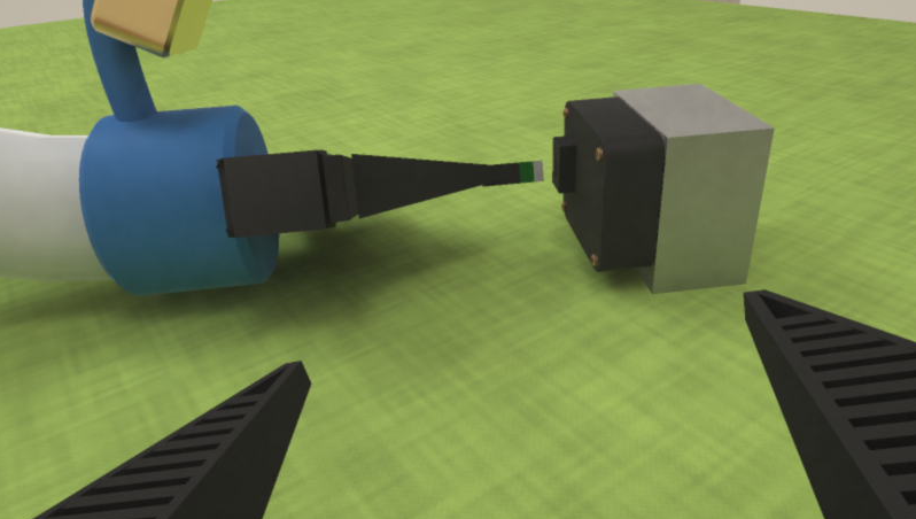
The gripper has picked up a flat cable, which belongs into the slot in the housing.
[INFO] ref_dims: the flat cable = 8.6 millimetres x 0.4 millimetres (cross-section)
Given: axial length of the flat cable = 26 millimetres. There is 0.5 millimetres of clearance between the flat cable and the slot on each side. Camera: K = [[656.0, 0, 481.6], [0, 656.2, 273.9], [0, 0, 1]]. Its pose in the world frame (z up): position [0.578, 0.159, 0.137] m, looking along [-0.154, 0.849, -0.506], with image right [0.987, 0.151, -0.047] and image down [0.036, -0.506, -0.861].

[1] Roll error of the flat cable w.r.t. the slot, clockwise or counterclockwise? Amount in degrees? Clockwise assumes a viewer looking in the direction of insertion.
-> Counterclockwise, 22°
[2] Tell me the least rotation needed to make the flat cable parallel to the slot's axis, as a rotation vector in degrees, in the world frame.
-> [1, -2, -5]
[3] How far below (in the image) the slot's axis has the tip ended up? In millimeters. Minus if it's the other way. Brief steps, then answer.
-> Tip at [543, 170], slot at [555, 165]
Gap along the axis ≈ 5.0 mm
Pushed straight in, it lands at [554, 169]
Its miss has a component of 4.1 px down in the image
Scale that way ≈ 2.45 px/mm
Offset = 4.1 / 2.45 = 1.7 mm
Final answer: 1.7
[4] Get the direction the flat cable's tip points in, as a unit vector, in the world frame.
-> [0.93, 0.36, -0.04]
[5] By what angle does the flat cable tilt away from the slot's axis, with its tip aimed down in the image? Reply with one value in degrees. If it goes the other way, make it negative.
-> 0
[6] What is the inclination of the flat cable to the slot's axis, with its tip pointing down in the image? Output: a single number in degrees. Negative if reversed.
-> 0
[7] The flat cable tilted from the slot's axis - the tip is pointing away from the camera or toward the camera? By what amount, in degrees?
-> Away, 6°
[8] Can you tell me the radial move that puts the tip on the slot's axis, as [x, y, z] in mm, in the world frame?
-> [0.2, -0.9, 2.1]
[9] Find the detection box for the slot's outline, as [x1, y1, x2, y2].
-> [554, 153, 555, 177]
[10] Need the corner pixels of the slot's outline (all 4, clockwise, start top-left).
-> [555, 153], [555, 154], [555, 177], [554, 175]
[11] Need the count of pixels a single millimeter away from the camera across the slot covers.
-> 0.5
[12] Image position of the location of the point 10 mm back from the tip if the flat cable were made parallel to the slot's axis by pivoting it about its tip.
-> [519, 172]
